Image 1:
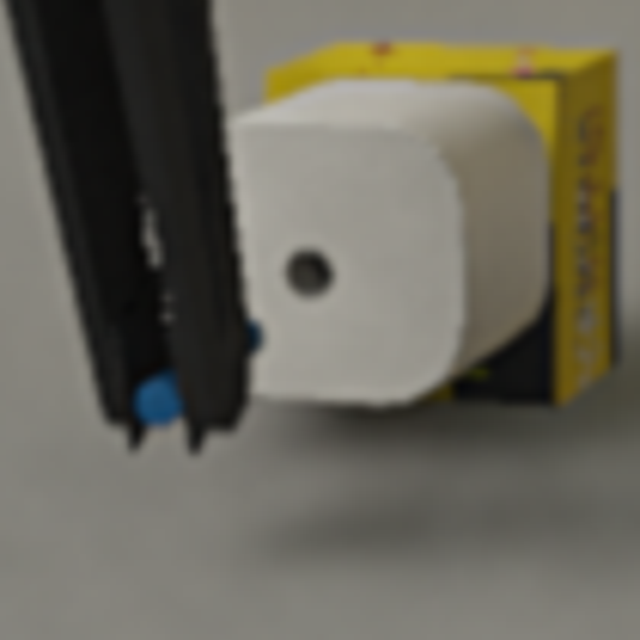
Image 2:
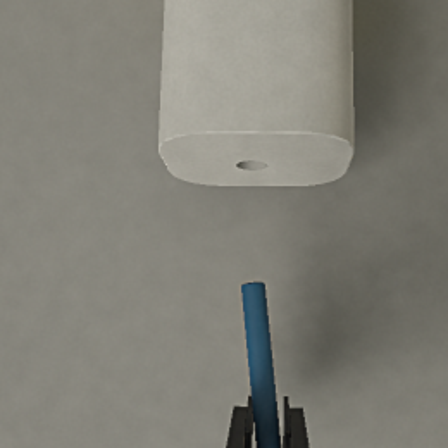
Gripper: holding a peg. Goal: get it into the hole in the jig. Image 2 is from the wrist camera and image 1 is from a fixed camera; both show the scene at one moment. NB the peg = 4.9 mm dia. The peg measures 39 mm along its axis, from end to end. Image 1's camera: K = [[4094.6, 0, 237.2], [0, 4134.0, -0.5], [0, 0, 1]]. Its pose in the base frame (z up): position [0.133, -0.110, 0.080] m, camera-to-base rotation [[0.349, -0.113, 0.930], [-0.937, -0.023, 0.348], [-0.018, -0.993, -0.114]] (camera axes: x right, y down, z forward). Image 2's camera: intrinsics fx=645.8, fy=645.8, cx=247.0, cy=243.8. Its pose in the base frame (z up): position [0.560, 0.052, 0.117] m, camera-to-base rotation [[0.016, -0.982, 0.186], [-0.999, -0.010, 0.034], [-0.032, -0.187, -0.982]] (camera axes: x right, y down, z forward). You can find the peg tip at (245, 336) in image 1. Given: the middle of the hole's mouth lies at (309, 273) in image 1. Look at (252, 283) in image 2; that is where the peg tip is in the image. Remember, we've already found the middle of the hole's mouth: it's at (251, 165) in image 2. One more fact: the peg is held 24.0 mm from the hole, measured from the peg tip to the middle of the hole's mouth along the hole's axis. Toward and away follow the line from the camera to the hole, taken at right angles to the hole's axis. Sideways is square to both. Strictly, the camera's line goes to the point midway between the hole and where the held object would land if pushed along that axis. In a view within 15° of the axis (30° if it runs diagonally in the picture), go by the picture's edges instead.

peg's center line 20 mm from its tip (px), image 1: (202, 370)
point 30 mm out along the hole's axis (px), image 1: (223, 319)
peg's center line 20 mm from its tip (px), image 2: (262, 383)
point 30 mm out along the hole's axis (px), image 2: (249, 311)
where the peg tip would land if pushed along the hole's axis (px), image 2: (254, 170)
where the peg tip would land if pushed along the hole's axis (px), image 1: (313, 299)
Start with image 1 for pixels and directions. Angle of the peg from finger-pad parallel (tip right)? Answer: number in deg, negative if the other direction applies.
-6.3
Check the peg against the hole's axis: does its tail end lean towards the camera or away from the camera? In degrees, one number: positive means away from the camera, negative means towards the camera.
-5.6
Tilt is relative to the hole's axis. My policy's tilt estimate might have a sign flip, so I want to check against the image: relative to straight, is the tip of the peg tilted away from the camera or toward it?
The tip is tilted away from the camera.
